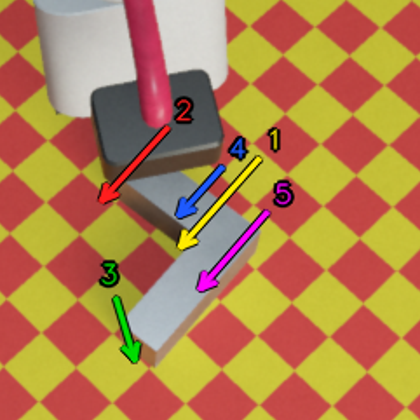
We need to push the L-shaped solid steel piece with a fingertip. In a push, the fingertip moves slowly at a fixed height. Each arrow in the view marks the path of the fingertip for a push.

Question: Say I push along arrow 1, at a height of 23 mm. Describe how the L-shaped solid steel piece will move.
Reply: It slides along with almost no turn.
